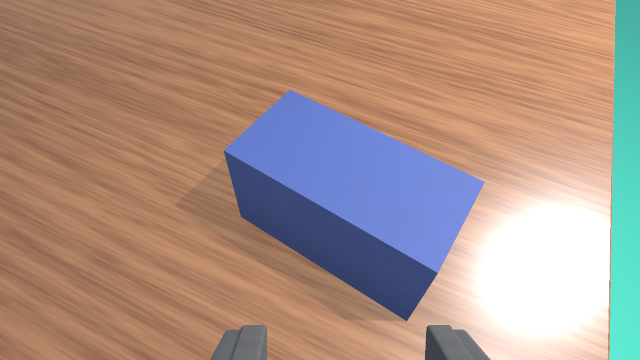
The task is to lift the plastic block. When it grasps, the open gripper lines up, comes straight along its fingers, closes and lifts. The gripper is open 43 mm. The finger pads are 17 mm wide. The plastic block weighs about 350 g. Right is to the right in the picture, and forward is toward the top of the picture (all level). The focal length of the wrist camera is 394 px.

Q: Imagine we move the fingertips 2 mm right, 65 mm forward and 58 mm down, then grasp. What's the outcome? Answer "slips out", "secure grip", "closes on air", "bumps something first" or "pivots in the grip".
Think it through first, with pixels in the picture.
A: Open fingertips: (291, 244) and (379, 244)
Their height above the table: 37 mm
Way in: a finger hits the plastic block at (421, 262).
Answer: bumps something first

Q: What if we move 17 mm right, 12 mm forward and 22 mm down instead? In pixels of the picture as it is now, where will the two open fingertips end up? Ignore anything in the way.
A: (325, 336) and (452, 336)

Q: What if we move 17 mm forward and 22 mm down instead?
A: (276, 319) and (401, 319)
